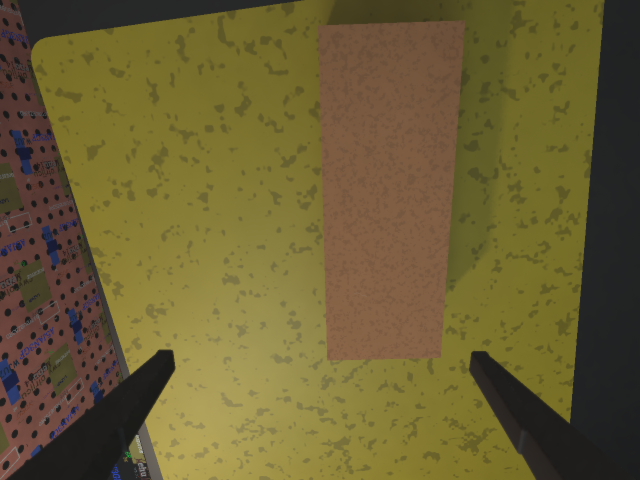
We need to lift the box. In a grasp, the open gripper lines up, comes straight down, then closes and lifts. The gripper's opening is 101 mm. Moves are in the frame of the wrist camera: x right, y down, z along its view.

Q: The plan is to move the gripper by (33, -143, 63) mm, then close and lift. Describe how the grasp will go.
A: It's held firmly, and lifts cleanly.

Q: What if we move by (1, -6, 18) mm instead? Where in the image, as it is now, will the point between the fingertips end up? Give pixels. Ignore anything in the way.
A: (324, 329)

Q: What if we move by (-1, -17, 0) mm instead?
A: (319, 309)

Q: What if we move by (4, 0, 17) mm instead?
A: (332, 346)

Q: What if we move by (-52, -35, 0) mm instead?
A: (170, 257)

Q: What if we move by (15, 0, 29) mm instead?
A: (356, 338)

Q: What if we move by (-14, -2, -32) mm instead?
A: (269, 391)

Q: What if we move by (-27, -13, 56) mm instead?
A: (266, 298)

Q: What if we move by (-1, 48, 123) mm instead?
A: (318, 374)
